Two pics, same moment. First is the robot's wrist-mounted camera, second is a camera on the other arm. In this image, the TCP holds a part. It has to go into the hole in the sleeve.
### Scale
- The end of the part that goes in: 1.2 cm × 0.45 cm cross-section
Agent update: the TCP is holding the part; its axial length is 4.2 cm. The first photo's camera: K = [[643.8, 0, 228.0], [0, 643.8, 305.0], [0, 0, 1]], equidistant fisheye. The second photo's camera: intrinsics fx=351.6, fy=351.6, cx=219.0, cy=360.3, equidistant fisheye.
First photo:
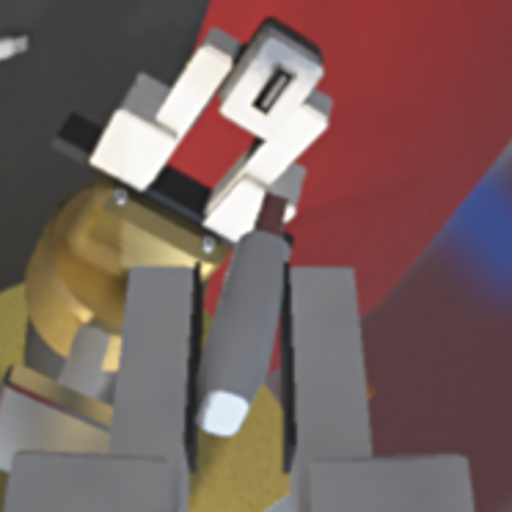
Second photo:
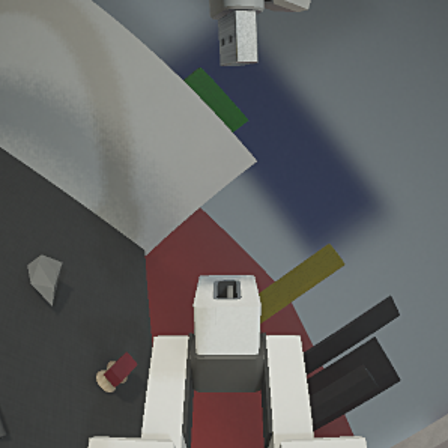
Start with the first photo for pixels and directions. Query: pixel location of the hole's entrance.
x=271, y=90

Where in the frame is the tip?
x=267, y=219

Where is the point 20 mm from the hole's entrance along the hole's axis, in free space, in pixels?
x=272, y=115

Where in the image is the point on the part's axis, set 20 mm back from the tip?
x=249, y=297

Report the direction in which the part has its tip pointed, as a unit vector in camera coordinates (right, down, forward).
[0.19, -0.70, 0.69]

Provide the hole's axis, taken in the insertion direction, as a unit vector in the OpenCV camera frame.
[0.05, -0.58, 0.82]

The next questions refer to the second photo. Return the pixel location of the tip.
x=238, y=64

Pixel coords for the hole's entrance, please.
x=227, y=289

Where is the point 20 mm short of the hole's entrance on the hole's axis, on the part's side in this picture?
x=226, y=214

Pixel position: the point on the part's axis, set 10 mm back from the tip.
x=236, y=23

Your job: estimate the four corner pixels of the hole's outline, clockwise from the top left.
x=217, y=281, x=236, y=281, x=237, y=298, x=216, y=298

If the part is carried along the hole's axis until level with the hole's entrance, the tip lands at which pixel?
x=238, y=299

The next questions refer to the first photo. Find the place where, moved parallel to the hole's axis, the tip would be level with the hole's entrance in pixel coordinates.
x=266, y=118

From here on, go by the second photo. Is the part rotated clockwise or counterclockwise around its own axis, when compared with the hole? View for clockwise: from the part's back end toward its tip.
counterclockwise

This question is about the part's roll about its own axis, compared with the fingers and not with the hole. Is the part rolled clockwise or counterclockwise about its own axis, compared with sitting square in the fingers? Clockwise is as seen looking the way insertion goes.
clockwise

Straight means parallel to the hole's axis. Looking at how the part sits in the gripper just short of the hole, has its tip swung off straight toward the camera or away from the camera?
Its tip has swung 12.6° away from the camera.

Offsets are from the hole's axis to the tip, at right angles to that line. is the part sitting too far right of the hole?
yes

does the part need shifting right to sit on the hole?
no

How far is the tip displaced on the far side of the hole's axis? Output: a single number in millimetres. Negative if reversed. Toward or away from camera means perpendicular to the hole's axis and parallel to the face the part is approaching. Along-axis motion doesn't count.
-7

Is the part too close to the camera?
Yes.
